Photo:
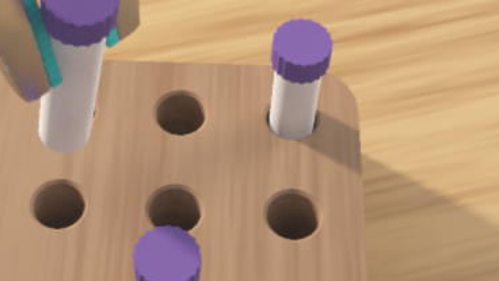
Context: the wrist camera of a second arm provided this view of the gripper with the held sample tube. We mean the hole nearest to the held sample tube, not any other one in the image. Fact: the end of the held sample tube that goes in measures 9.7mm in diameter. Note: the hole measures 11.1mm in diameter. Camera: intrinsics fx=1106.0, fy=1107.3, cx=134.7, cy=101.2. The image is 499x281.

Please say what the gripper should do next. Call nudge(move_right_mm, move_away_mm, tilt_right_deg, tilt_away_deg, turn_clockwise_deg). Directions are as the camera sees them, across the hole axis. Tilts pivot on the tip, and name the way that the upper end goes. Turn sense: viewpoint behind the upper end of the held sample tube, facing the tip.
nudge(-3.5, 1.9, -7, 9, 0)

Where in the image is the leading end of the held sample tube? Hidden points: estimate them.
[64, 132]

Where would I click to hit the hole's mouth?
[58, 204]

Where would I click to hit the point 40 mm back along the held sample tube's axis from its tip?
[77, 19]

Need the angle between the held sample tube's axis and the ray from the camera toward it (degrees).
26°

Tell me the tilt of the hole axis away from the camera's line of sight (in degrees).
30°
